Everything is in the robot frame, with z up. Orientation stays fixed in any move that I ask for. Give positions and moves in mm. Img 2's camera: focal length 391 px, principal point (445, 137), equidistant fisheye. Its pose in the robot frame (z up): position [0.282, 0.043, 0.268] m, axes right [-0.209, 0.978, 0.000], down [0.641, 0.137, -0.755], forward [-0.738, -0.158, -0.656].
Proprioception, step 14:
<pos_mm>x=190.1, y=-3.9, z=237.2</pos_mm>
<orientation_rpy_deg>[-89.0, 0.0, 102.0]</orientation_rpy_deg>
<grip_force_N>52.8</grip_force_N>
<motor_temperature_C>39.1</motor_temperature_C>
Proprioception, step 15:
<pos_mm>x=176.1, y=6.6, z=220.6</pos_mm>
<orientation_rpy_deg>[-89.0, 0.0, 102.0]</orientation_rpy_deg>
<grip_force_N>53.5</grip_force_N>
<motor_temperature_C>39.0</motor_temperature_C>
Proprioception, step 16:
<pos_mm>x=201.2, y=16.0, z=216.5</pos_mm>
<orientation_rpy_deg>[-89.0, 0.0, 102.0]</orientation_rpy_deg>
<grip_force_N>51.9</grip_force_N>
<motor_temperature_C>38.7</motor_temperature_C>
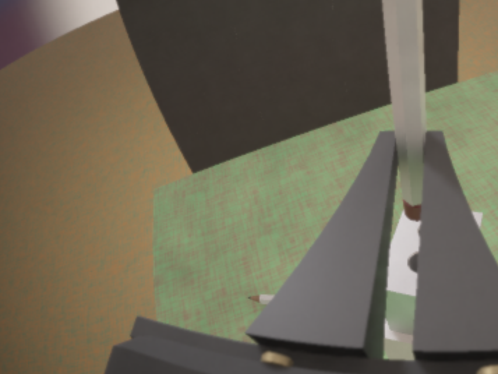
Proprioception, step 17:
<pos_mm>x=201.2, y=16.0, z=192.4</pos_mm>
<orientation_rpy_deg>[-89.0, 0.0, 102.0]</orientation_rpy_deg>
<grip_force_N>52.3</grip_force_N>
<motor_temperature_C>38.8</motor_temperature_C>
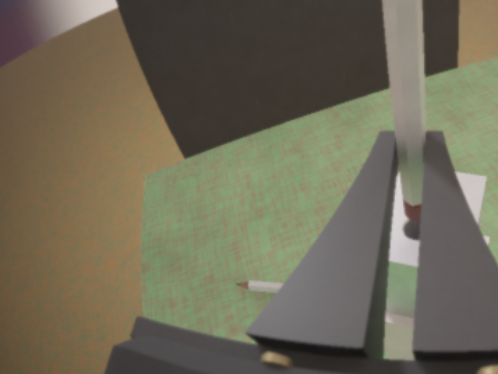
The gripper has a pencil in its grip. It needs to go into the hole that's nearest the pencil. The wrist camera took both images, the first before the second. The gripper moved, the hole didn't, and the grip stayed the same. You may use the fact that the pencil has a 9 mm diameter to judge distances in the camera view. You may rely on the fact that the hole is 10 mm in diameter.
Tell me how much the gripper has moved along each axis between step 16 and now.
x=0.0, y=0.0, z=-24.1
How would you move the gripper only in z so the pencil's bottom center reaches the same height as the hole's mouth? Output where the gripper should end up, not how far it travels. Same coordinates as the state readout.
x=201.2, y=16.0, z=183.6
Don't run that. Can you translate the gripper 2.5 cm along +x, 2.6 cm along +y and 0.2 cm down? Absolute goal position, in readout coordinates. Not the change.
x=226.2, y=42.0, z=190.4
